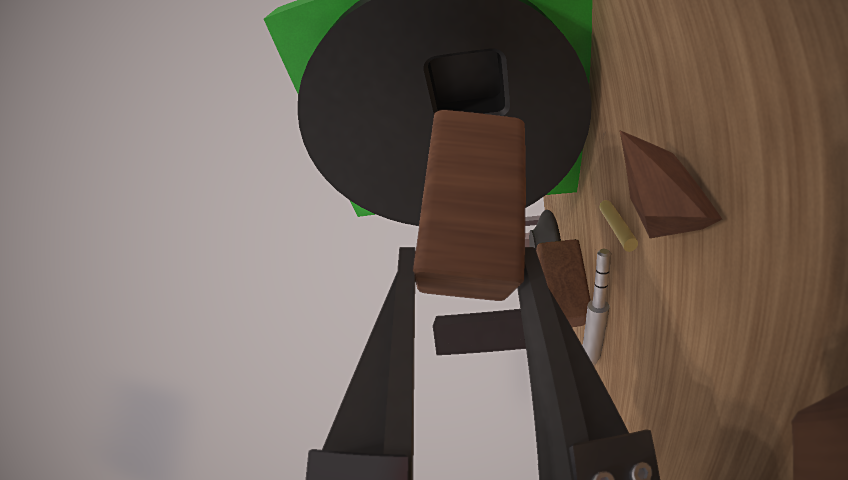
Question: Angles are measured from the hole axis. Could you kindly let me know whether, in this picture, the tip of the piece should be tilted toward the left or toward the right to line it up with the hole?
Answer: The tip should be tilted toward the left.
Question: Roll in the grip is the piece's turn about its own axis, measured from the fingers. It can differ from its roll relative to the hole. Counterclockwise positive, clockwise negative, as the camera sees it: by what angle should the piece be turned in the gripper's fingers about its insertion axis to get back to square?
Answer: -2°
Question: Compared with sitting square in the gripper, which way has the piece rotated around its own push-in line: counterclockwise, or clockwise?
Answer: It has rotated counterclockwise, by 2 degrees.
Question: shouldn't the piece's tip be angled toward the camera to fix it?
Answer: no
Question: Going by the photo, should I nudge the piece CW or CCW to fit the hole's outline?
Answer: Nudge it 11° CCW.
